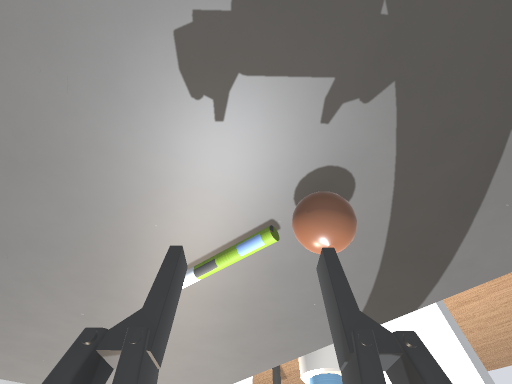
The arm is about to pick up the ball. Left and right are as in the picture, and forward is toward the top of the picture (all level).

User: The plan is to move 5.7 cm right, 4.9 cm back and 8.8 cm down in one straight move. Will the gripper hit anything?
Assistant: Yes.
